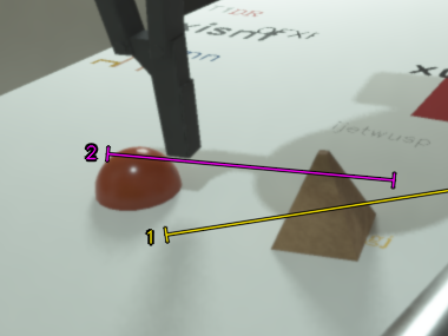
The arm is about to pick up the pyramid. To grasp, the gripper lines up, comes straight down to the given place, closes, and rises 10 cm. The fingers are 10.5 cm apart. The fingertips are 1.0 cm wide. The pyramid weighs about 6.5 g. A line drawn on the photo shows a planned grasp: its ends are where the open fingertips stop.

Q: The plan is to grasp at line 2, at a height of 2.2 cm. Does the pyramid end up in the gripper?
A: Yes.
